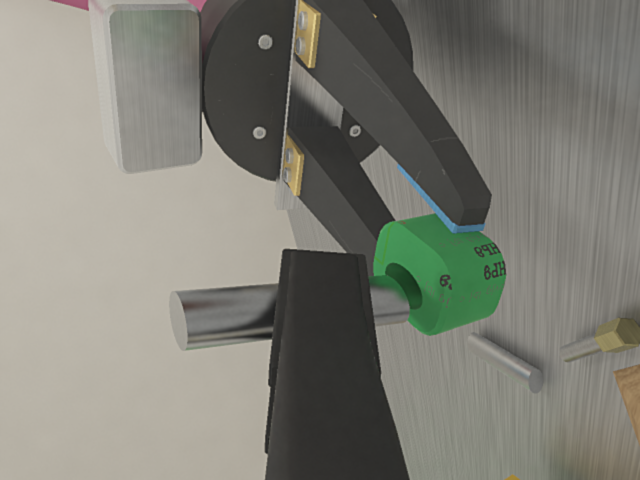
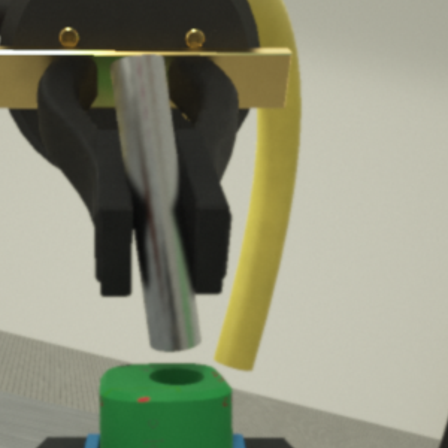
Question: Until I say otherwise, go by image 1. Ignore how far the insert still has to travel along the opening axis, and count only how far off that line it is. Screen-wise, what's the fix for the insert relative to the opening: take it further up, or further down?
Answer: Take it further up on the screen.

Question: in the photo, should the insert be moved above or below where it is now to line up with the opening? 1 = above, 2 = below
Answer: 1

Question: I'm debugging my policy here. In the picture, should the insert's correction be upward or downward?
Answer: Upward

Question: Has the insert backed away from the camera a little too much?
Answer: No

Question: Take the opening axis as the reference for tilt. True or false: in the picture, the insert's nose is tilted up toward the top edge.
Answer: False

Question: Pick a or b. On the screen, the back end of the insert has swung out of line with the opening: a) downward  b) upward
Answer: b
